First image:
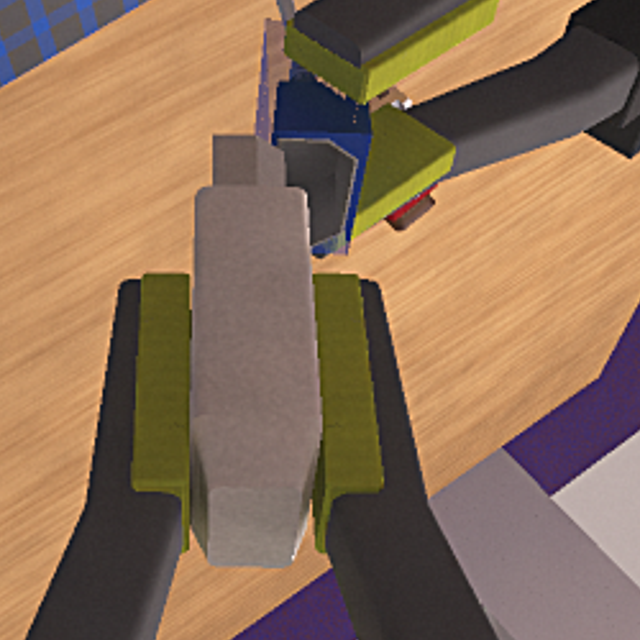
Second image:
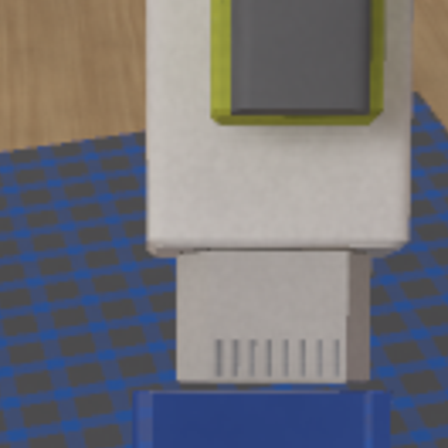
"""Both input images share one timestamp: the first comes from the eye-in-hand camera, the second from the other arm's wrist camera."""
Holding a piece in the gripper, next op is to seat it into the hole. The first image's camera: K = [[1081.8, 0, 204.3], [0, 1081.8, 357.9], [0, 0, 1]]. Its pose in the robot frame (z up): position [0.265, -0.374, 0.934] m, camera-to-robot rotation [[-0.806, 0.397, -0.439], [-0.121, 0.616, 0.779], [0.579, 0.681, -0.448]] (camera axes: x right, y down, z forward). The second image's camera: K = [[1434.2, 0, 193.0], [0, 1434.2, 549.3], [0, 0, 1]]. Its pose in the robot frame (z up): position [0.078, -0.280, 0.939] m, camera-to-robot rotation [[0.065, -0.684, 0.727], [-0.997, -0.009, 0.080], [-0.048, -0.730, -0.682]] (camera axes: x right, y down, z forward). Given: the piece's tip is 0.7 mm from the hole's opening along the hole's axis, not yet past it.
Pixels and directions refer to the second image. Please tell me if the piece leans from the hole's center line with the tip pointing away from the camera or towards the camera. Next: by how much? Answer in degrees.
0.0 degrees

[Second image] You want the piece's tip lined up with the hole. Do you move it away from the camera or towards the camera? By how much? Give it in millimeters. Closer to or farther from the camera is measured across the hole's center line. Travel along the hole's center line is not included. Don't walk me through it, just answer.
8.9 mm towards

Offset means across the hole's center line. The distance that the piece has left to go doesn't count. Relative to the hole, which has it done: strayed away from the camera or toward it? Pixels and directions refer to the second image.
away
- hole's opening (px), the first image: [311, 196]
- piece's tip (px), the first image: [246, 187]
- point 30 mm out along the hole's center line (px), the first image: [323, 372]
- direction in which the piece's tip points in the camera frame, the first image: [0.01, -0.78, 0.62]
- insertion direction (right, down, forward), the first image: [0.01, -0.78, 0.62]
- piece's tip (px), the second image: [273, 382]
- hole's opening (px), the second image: [258, 391]
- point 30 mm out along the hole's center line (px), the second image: [260, 42]
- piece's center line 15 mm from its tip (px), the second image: [274, 222]
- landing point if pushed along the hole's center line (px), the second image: [273, 390]
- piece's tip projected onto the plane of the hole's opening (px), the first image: [246, 183]

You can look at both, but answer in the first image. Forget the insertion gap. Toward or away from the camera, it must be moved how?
Away from the camera

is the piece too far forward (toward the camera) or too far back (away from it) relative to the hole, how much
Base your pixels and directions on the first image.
too far forward, 2.9 mm
